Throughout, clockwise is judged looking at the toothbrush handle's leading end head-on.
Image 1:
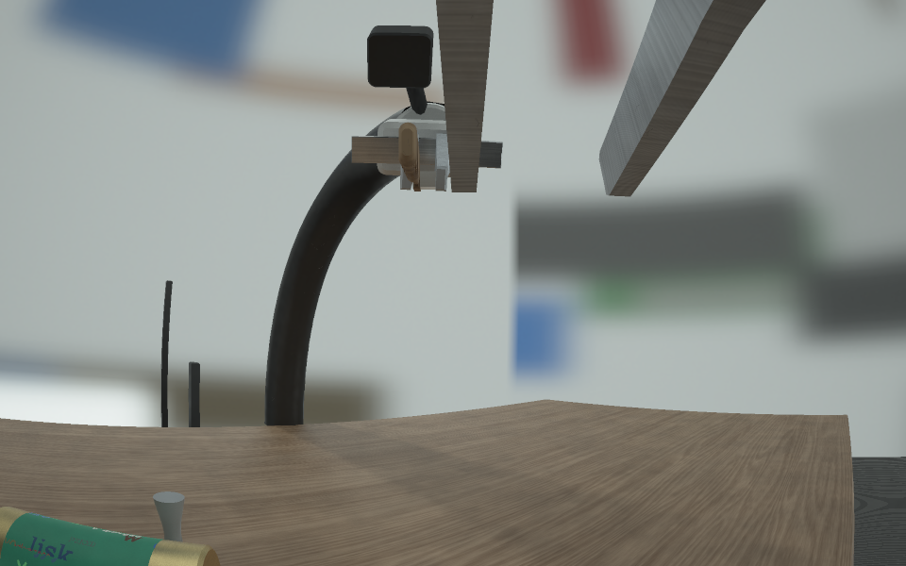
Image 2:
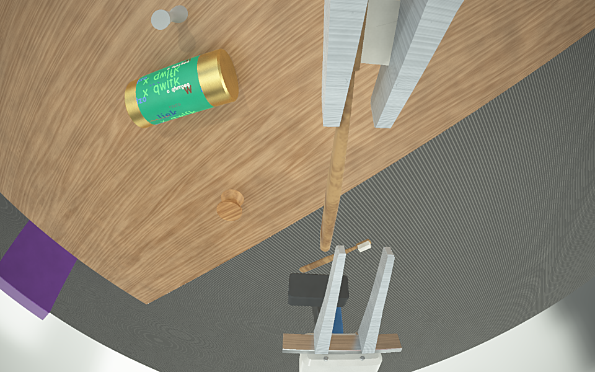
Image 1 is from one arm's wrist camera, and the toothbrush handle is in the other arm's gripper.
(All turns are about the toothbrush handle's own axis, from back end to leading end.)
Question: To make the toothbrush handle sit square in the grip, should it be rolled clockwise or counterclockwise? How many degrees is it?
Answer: 3 deg clockwise
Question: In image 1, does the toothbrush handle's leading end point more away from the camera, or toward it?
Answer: Toward
